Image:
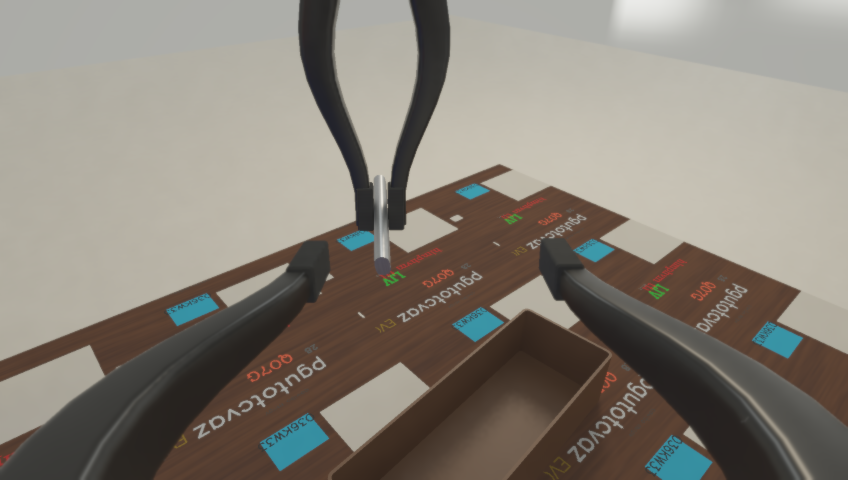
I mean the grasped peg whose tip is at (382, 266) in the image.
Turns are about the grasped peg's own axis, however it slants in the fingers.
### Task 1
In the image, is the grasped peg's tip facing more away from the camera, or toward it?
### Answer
toward

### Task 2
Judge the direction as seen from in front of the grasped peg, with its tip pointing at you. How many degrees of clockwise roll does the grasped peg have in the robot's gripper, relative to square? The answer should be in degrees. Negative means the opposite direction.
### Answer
-10
